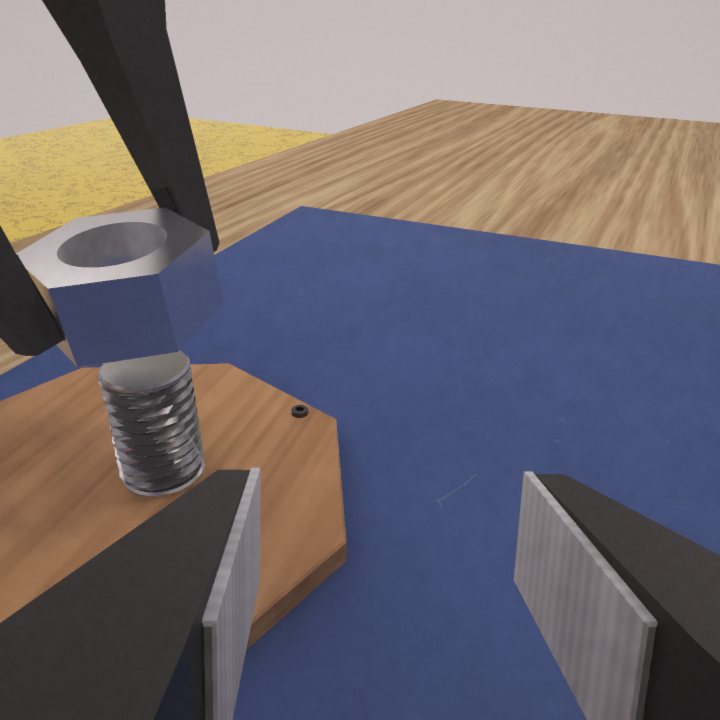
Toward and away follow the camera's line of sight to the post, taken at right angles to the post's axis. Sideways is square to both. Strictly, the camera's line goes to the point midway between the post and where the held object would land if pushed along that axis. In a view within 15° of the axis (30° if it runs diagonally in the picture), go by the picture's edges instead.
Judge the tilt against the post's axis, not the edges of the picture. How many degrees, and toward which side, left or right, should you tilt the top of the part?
5 degrees, right

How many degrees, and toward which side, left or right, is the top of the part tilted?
5 degrees, left

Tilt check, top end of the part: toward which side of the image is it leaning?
Left

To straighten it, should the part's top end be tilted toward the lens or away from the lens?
Away from the lens, 4 degrees.
